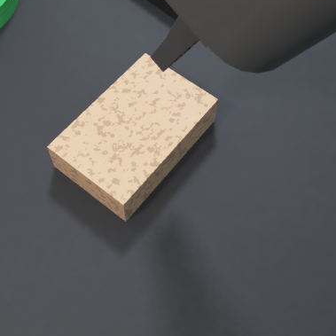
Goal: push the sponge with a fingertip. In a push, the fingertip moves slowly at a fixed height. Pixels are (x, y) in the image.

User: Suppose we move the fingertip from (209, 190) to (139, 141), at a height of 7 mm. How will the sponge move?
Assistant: It slides along with almost no turn.
